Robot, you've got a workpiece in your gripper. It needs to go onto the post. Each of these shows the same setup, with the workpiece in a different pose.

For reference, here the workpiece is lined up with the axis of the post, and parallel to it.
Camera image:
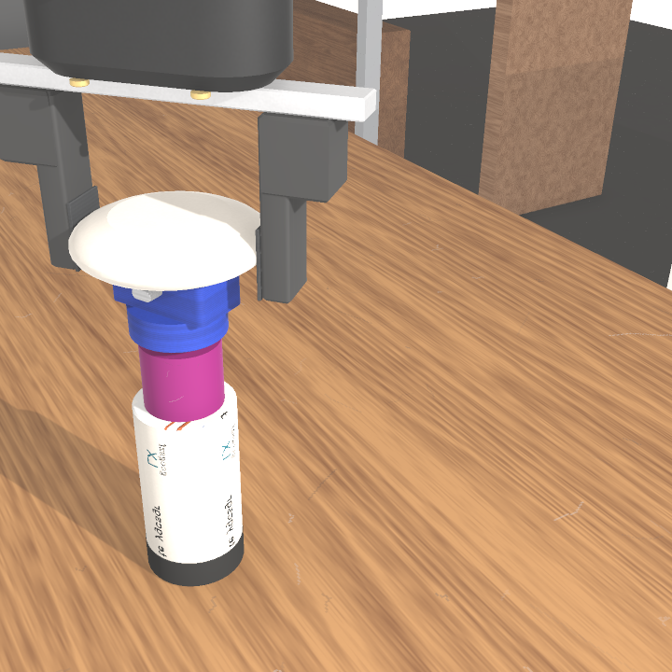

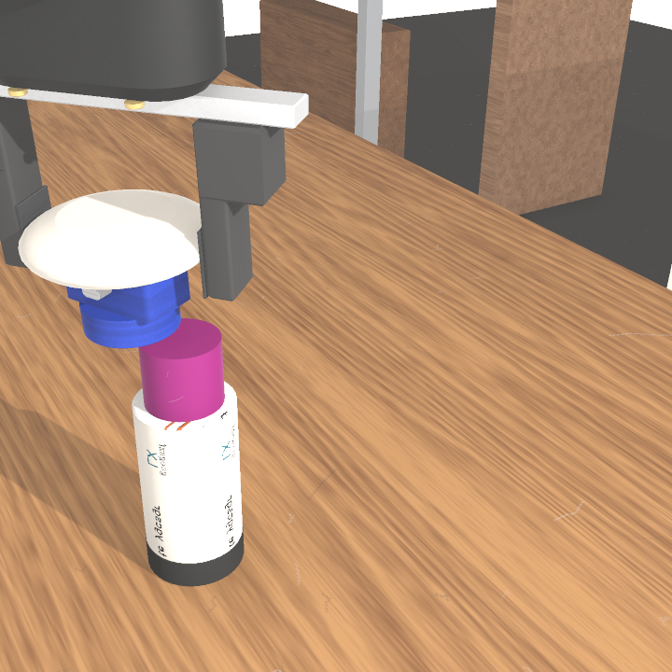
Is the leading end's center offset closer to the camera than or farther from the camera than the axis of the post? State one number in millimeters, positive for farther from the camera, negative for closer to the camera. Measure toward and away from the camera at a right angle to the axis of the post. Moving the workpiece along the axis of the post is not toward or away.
+10.4

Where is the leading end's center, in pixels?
(132, 323)

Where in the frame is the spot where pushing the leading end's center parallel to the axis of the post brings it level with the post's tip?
(133, 325)

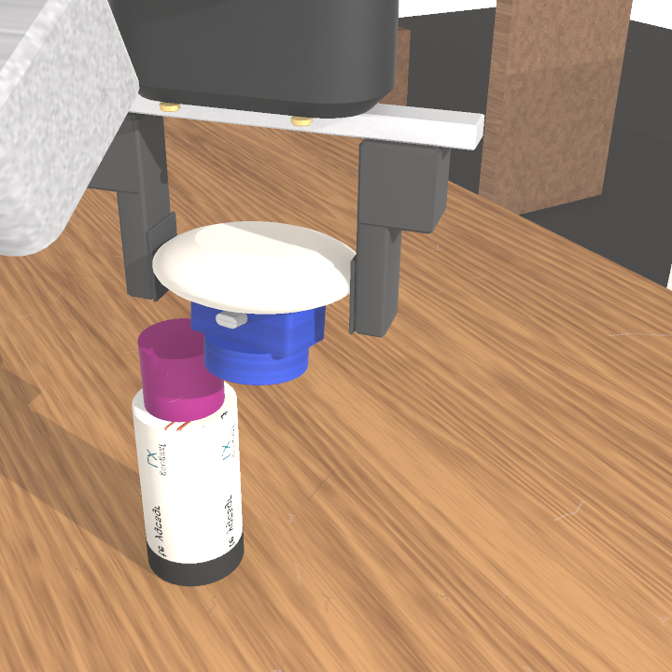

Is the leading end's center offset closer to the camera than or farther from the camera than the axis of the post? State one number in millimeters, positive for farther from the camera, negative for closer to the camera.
-20.8

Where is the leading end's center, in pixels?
(256, 363)

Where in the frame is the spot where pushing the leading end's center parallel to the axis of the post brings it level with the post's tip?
(256, 369)

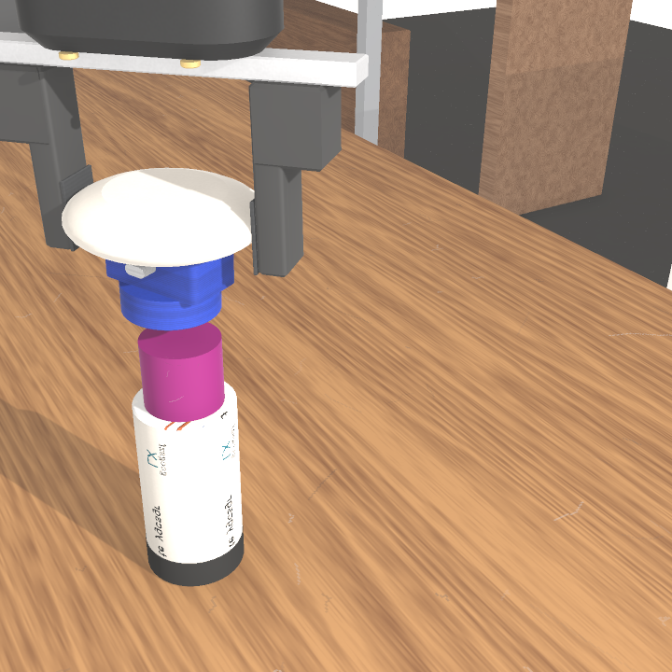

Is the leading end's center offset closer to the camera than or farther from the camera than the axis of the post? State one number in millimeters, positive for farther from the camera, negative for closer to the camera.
+1.4

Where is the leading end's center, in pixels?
(171, 306)

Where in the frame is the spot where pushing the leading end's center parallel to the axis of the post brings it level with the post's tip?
(174, 336)
